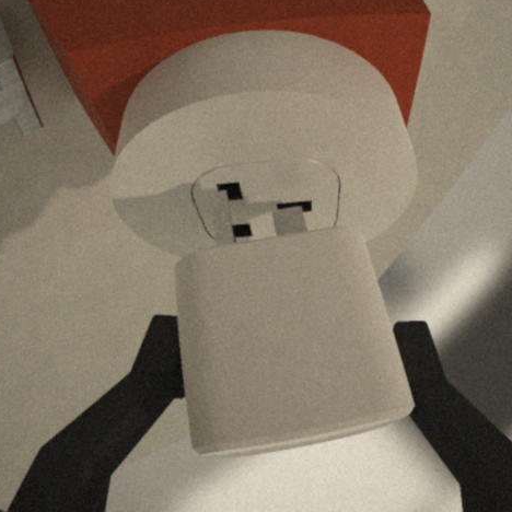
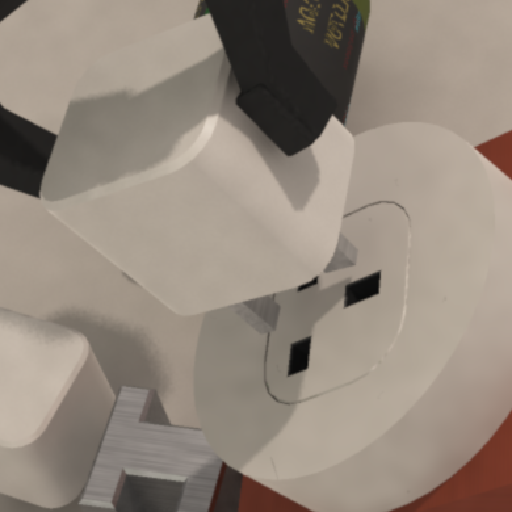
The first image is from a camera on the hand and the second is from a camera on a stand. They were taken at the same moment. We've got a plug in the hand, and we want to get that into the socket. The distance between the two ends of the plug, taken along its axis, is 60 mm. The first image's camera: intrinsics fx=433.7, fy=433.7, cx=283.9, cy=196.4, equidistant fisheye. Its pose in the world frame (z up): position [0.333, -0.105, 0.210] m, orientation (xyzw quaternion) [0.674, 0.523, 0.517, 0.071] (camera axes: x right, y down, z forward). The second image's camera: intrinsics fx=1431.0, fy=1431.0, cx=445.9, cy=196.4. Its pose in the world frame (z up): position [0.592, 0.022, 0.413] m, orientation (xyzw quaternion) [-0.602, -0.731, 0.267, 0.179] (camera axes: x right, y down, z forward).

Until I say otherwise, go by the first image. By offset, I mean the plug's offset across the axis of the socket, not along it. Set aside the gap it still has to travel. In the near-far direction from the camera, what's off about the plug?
It's too near the camera.
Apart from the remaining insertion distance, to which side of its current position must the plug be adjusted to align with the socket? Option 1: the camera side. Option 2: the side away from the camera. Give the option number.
2
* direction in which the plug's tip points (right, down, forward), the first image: [-0.19, -0.80, 0.58]
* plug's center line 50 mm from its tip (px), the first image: [295, 399]
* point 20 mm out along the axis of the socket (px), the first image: [272, 273]
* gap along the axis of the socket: 5 mm
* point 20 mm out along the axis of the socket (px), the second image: [273, 257]
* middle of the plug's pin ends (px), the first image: [259, 215]
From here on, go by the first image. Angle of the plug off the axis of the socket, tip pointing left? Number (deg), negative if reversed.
+7
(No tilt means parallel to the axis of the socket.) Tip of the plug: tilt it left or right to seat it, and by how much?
Right by 7°
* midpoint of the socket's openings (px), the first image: [268, 209]
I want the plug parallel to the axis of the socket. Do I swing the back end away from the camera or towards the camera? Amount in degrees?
away, 3°
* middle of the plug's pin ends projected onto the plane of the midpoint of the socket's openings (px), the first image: [258, 199]
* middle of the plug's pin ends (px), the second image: [315, 270]
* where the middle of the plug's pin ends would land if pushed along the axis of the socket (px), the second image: [330, 281]
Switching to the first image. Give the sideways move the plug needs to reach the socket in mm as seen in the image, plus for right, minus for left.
+3 mm
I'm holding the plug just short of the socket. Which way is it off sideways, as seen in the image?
Left.
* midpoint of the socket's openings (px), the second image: [336, 300]
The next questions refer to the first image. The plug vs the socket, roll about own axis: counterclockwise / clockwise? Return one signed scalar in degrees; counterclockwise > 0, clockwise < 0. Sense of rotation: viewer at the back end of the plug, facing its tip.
-3
